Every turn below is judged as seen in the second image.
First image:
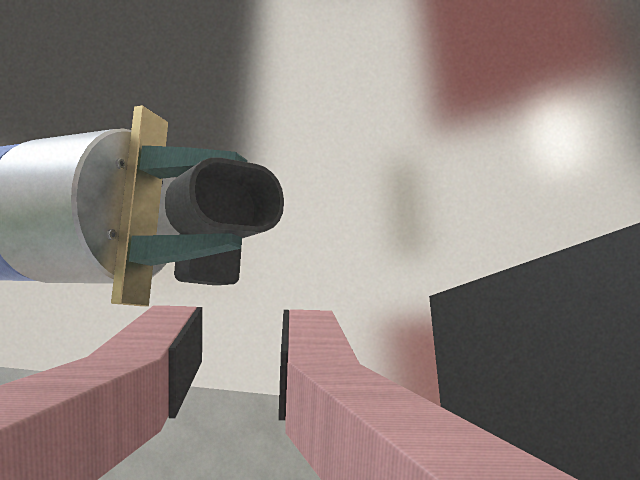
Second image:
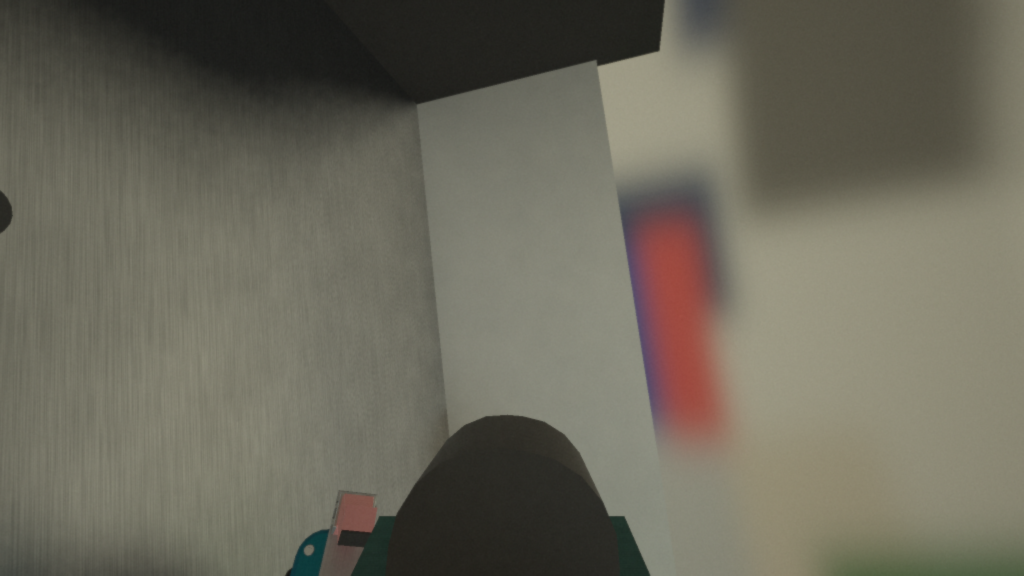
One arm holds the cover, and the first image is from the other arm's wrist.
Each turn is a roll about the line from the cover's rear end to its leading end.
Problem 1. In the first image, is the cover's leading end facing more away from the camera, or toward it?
toward
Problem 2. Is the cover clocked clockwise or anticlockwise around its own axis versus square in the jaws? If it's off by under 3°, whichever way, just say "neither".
clockwise
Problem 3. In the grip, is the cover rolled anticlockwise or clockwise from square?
clockwise
